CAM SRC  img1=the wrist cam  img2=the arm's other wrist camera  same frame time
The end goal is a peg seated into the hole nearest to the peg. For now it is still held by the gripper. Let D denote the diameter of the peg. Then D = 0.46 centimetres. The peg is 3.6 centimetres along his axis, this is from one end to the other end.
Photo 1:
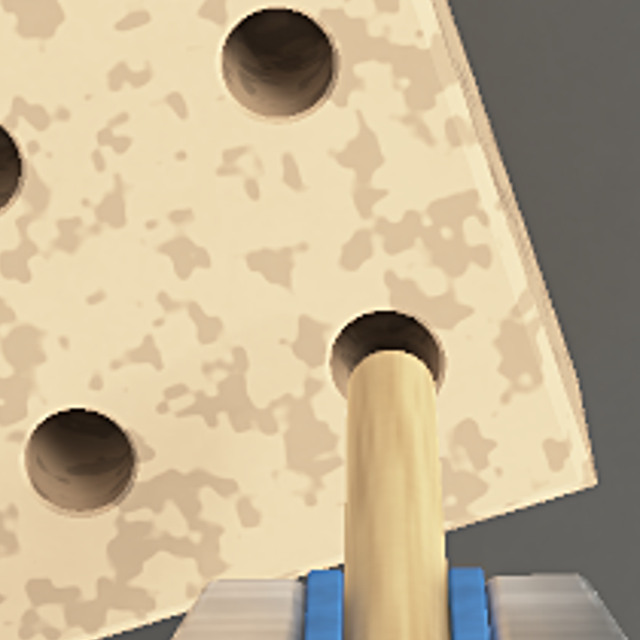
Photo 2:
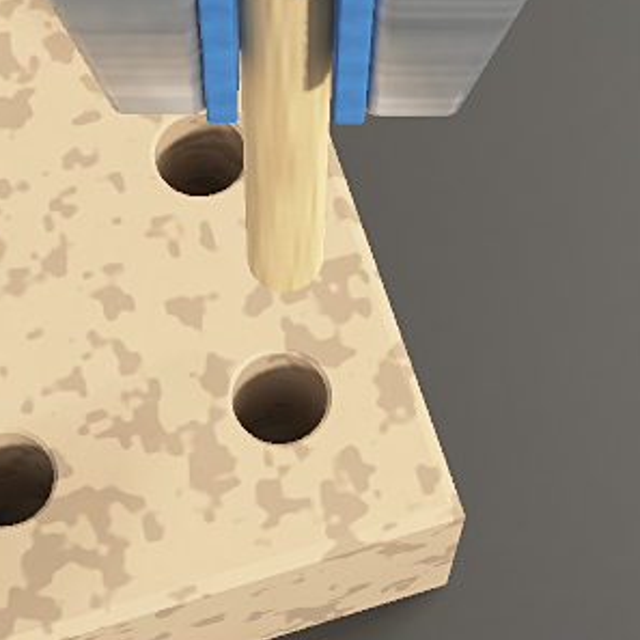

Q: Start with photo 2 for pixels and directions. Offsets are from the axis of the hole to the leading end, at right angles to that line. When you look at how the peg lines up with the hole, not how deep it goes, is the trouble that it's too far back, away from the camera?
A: Yes
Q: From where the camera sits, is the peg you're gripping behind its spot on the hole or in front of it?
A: Behind
